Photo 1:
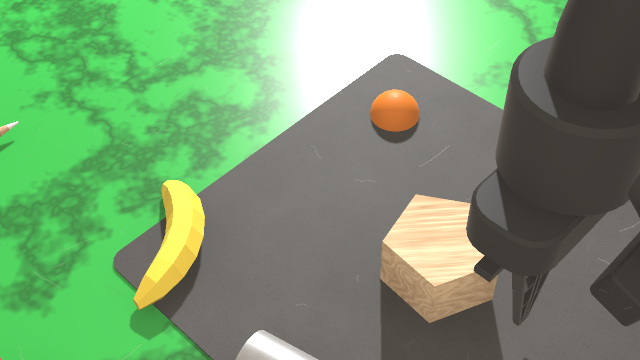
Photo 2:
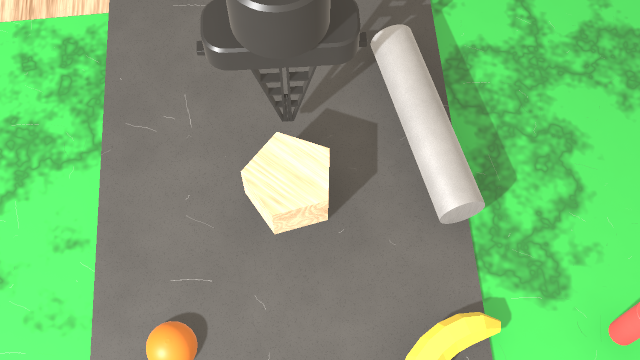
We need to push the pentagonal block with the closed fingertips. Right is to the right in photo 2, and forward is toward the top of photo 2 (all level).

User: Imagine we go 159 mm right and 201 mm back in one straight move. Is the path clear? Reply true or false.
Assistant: false
